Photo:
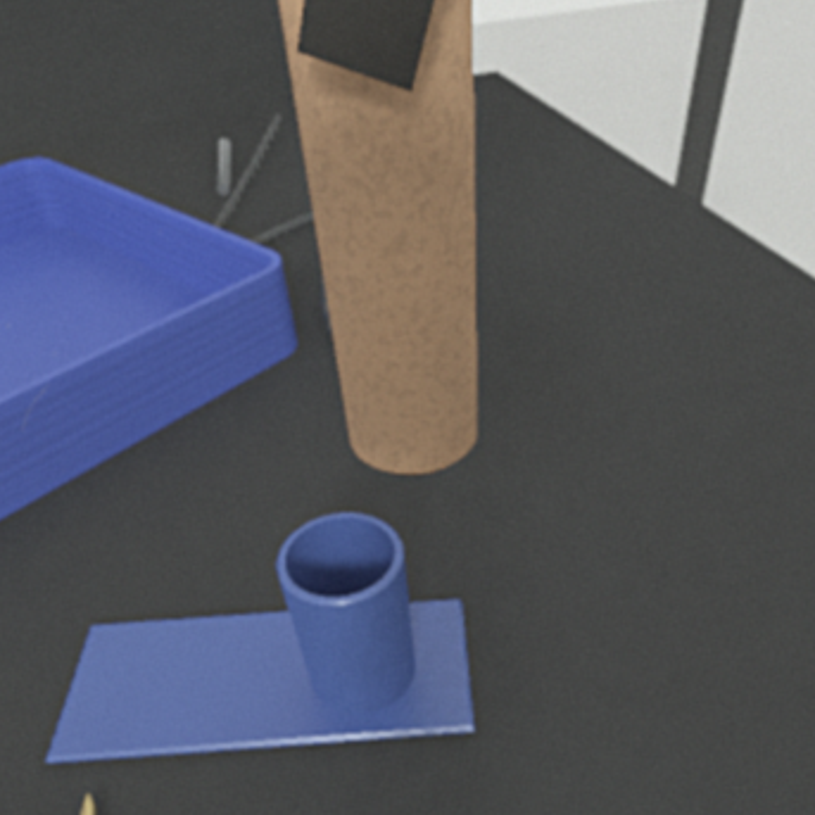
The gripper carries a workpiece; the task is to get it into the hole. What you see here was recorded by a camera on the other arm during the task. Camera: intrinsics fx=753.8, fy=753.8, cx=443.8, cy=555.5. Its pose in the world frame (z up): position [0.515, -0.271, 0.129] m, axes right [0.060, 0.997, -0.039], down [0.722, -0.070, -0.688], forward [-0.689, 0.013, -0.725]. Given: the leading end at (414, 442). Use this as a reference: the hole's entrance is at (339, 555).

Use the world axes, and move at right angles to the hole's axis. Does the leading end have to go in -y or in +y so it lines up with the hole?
-y

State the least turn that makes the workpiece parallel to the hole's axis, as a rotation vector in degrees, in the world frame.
[0, 0, 0]

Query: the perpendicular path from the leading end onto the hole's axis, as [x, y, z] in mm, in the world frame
[-0.8, -15.2, 0.0]
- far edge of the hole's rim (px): (336, 517)
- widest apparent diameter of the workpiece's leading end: 99 px
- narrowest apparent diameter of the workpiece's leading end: 61 px
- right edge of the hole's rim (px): (394, 547)
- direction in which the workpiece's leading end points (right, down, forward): [0.04, 0.69, 0.72]
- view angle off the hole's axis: 45 degrees
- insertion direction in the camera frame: [0.04, 0.69, 0.72]
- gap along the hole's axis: 25.0 mm
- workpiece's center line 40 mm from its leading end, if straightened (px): (391, 173)
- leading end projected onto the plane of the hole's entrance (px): (423, 552)
